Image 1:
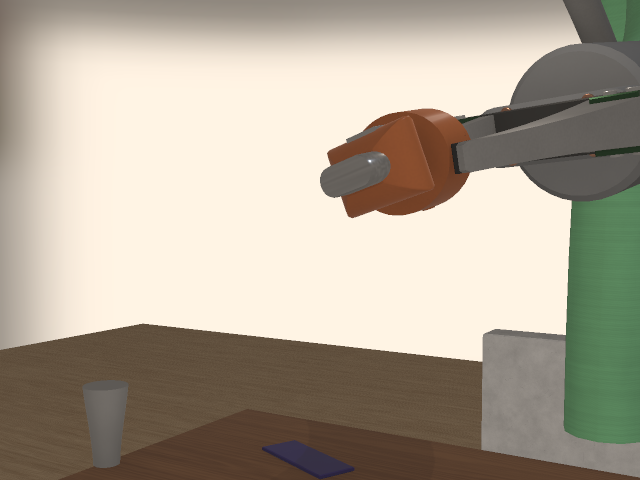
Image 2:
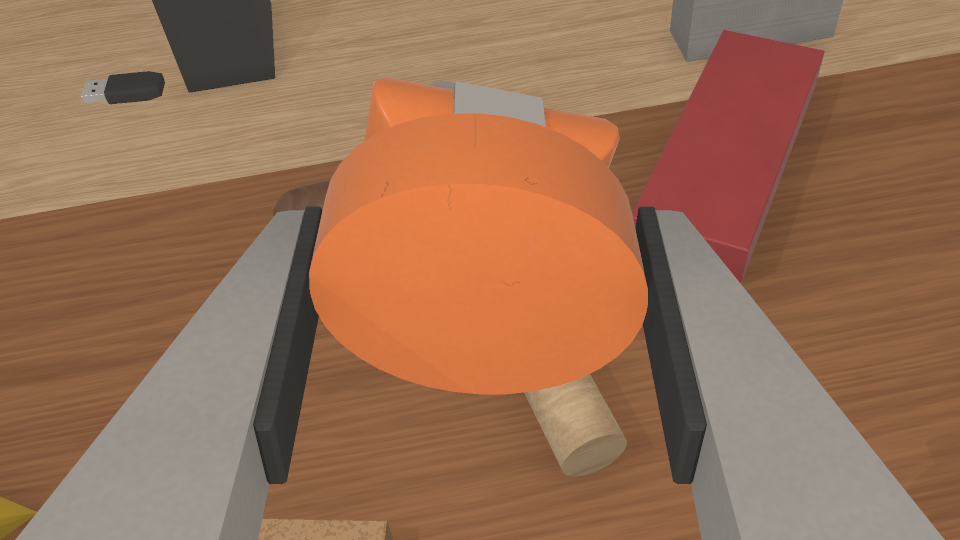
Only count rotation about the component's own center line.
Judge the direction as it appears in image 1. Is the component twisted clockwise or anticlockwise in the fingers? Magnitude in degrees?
anticlockwise, 12 deg

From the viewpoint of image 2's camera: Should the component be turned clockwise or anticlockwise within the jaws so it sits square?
anticlockwise

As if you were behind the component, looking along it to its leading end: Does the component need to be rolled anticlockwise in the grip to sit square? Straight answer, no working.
yes

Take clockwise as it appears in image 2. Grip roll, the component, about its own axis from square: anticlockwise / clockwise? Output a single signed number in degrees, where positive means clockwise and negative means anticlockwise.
+12
